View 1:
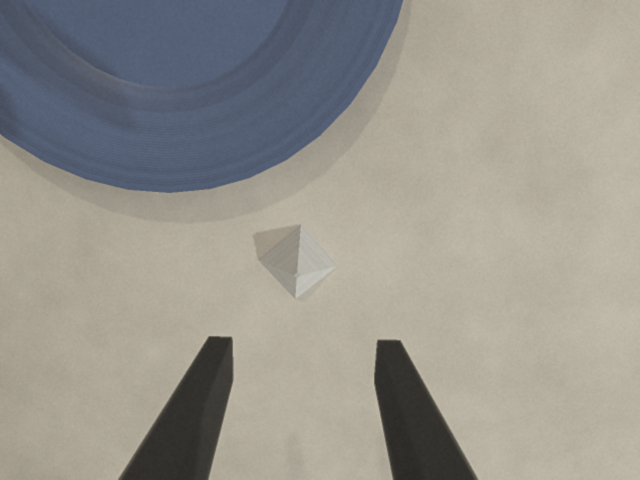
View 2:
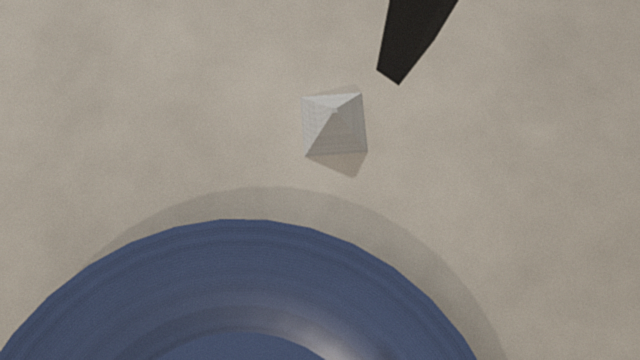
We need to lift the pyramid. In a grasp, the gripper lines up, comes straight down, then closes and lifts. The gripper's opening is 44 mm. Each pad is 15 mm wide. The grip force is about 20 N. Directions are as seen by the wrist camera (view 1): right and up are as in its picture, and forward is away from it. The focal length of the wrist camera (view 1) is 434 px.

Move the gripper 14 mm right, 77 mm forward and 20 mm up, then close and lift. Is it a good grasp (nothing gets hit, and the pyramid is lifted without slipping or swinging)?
No.

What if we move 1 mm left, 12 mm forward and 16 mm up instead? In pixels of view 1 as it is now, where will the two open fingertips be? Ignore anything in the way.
[236, 301] and [367, 304]

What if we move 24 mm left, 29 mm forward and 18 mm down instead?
[184, 385] and [301, 387]
